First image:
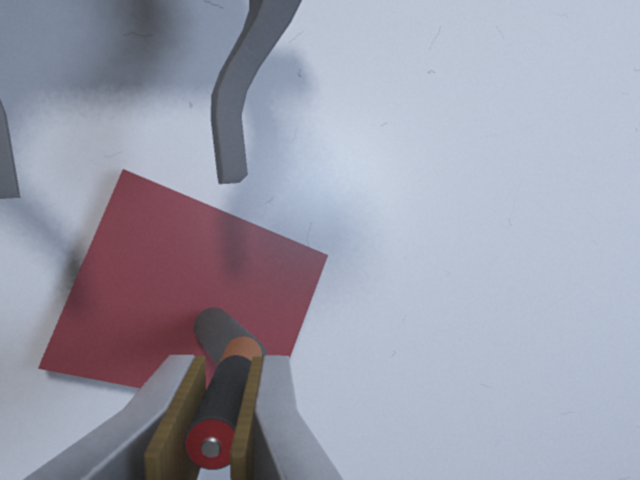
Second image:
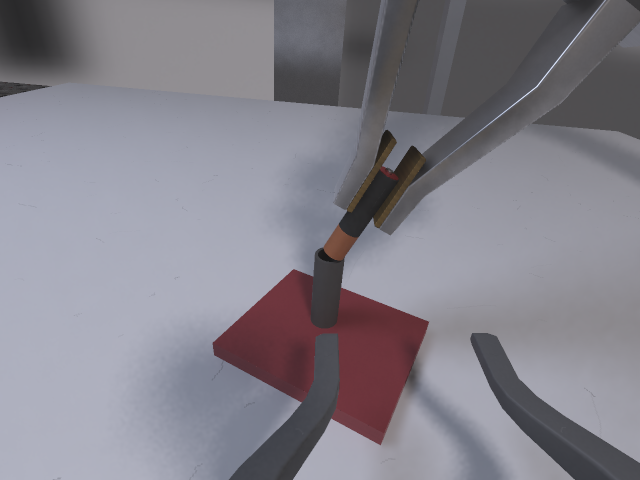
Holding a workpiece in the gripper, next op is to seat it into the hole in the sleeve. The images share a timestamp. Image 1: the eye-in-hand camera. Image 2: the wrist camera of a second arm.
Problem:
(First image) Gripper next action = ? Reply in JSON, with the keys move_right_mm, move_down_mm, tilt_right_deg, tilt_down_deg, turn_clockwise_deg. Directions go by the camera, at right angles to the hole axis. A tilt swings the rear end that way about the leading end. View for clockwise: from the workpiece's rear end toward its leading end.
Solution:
{"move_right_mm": 1.5, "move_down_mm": 3.6, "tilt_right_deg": 25, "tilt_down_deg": -1, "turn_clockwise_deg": 0}
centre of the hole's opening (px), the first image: (244, 360)
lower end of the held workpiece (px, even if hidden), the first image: (243, 354)
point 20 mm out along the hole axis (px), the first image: (269, 387)
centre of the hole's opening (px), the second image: (329, 255)
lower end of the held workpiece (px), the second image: (333, 252)
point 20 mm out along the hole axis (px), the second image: (333, 217)
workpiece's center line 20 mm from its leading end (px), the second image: (356, 219)
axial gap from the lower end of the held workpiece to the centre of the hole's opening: 3.7 mm
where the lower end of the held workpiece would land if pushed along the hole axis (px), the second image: (332, 259)
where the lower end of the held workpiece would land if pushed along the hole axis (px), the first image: (239, 349)
